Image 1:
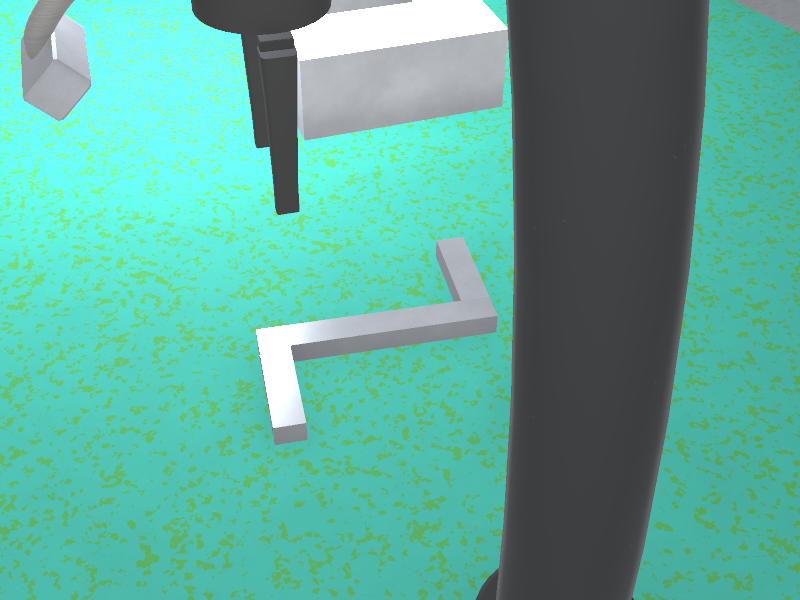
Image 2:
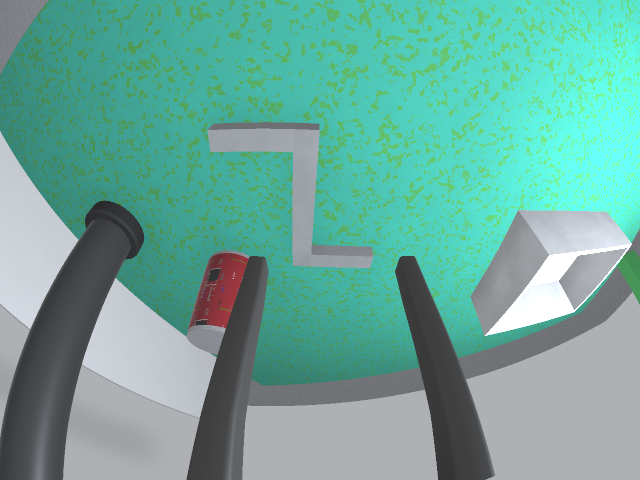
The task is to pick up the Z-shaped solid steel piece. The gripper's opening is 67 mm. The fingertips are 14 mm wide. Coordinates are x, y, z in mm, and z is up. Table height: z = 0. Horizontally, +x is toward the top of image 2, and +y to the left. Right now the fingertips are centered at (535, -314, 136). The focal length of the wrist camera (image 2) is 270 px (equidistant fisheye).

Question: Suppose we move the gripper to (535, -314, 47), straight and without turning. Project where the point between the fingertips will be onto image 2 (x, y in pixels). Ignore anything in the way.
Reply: (327, 174)

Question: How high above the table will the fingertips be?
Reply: 47 mm

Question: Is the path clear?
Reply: Yes.

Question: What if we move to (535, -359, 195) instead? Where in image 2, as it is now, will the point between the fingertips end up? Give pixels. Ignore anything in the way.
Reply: (446, 370)

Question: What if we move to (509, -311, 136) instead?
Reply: (326, 293)

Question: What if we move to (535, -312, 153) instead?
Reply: (331, 294)

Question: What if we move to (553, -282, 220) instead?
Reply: (240, 437)
